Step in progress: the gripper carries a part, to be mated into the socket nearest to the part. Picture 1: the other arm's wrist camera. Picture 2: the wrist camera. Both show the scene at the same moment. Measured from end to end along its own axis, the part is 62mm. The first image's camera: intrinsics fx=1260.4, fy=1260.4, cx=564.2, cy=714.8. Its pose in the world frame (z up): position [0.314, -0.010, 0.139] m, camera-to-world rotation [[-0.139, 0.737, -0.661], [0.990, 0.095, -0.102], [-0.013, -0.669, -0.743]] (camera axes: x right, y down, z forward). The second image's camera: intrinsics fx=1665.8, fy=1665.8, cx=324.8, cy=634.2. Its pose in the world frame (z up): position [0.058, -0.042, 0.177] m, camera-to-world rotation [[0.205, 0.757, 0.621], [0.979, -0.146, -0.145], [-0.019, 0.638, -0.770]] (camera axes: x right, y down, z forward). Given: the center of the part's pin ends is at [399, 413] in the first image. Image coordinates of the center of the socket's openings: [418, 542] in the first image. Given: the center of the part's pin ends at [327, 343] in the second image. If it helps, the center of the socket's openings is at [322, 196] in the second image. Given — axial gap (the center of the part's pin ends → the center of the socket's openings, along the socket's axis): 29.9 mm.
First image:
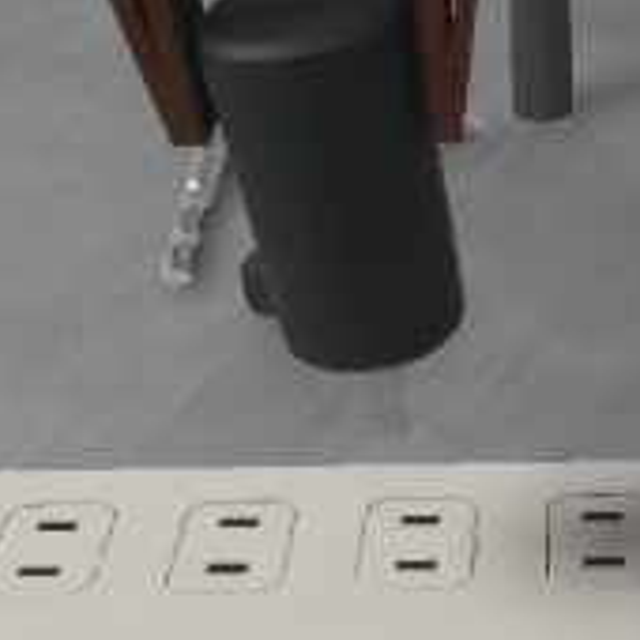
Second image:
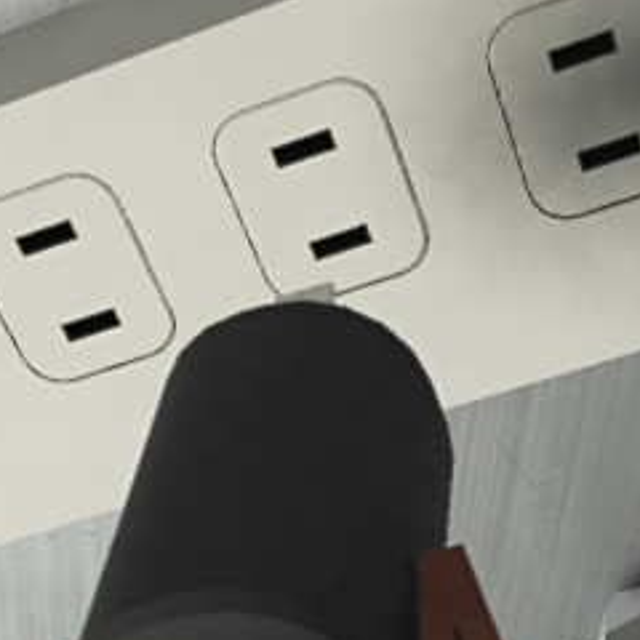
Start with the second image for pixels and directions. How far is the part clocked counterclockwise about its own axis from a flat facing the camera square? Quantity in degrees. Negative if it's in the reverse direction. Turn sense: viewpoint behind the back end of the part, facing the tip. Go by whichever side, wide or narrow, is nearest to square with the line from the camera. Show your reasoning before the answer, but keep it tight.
Across its tip, its midline runs from [300, 351] to [355, 336]
Square to the camera, that would run from [298, 337] to [356, 350]
So it's rolled about 30° counterclockwise
Answer: 30

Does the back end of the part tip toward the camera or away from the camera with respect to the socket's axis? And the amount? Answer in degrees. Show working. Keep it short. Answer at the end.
Tip at [327, 343]
30 mm back along its center line: [293, 510]
If it were straight, that would be at [321, 505]
The difference has a component of 6.7 px away from the camera
At about 8.77 px/mm, that's 6.7 / 8.77 = 0.8 mm
Its back end leans asin(0.8 / 30) = 2° that way, so its tip points toward the camera
Answer: 2 deg away

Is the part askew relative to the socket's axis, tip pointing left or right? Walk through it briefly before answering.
Tip at [327, 343]
30 mm back along its center line: [293, 510]
If it were straight, that would be at [321, 505]
The difference has a component of 28.2 px left
At about 10.72 px/mm, that's 28.2 / 10.72 = 2.6 mm
Its back end leans asin(2.6 / 30) = 5° that way, so its tip points right
Answer: Right

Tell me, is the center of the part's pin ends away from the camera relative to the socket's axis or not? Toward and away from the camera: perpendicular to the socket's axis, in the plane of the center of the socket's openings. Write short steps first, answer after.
The second image: tip at [327, 343], socket at [322, 196]
The first image: tip at [399, 413], socket at [418, 542]
Let g be the gap along the axis, d the offset away from the second image's camera, and s the offset to the right in the second image
s ≈ 1.2 mm
In the second image it looks 15.2 mm out along the axis: 0.42 g + 0.91 d - 0.01 s = 15.2
In the first image it looks 20.9 mm out along the axis: 0.77 g - 0.55 d - 0.33 s = 20.9
Solving: g = 29.8 mm, d = 3.0 mm
Answer: Yes
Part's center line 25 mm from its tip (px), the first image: [365, 270]
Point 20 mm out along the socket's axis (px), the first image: [406, 451]
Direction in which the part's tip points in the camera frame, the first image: [0.10, 0.67, 0.73]
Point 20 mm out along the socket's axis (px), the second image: [318, 275]
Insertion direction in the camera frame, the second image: [0.02, -0.64, 0.77]
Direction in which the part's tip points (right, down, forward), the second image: [0.11, -0.65, 0.75]
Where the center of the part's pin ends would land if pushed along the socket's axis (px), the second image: [332, 219]
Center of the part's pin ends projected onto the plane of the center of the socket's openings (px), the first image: [417, 553]
